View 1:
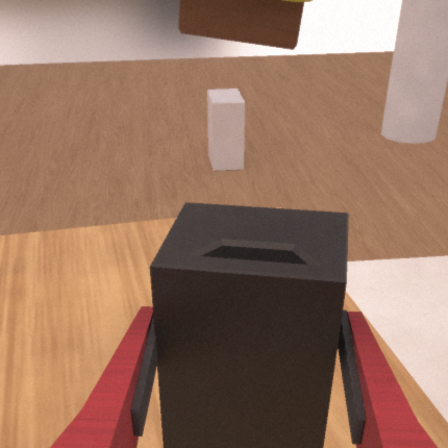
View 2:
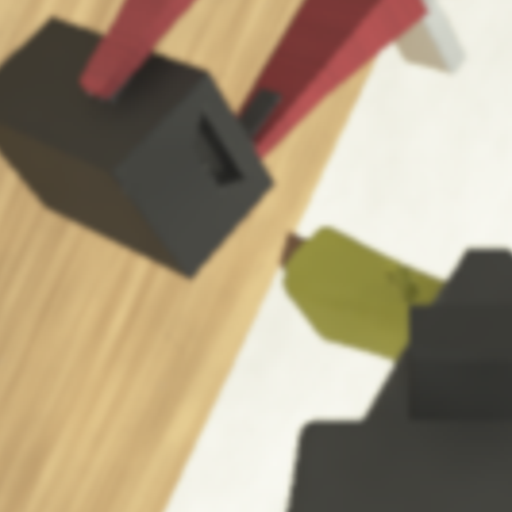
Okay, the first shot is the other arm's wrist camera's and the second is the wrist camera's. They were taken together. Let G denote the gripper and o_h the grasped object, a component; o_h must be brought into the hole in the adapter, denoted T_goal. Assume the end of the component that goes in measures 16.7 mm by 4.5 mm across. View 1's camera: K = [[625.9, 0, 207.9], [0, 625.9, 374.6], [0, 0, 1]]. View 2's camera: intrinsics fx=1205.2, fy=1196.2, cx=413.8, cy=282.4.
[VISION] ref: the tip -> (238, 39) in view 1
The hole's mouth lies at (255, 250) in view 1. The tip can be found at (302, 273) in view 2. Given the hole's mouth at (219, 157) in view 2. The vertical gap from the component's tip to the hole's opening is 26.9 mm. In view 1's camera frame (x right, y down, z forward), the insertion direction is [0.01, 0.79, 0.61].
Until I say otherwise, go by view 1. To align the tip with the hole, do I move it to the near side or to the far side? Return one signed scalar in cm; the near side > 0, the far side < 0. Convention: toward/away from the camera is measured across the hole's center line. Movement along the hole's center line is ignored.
1.17
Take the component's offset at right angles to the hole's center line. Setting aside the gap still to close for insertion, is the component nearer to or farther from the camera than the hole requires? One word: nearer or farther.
farther
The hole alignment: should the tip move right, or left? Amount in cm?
right, 0.32 cm
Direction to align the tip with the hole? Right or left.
right
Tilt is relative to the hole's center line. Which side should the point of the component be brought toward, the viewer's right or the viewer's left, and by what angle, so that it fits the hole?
The viewer's right, 6.5°
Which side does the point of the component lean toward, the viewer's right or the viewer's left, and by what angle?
The viewer's left, 6.5°
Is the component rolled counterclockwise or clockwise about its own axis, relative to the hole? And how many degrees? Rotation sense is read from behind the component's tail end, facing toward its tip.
counterclockwise, 0.9°
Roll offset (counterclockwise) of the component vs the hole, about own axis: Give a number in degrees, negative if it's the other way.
0.9
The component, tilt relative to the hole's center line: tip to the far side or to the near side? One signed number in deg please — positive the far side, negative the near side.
0.3
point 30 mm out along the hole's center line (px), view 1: (263, 28)
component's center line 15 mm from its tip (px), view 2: (368, 300)
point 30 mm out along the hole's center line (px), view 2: (349, 210)
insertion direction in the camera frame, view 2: [-0.76, -0.33, 0.56]
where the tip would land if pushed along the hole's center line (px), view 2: (188, 221)
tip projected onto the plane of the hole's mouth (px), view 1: (235, 218)
